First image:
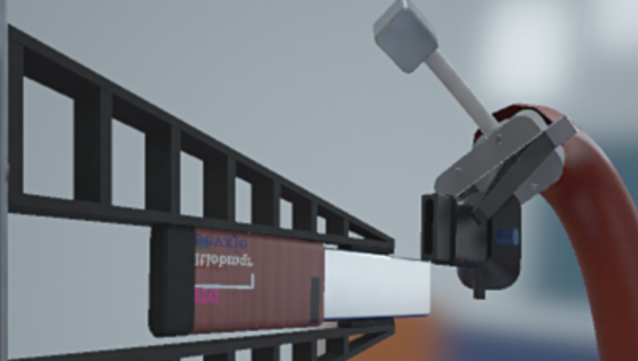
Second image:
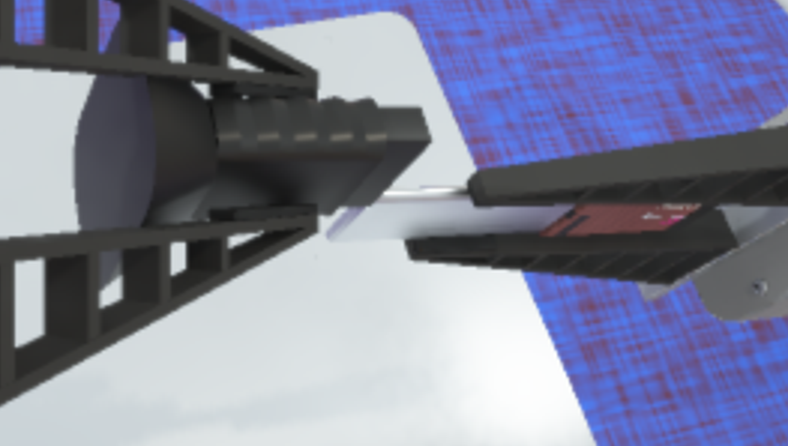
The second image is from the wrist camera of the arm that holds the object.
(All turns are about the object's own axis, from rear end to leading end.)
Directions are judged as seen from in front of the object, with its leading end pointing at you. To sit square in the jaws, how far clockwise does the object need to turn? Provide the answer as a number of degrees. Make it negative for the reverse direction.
-30
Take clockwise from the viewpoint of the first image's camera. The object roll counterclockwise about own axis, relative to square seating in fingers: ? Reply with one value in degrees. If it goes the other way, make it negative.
-30
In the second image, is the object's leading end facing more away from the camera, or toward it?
Away
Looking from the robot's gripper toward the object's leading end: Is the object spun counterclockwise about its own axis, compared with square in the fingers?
Yes
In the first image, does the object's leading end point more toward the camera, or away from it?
Toward
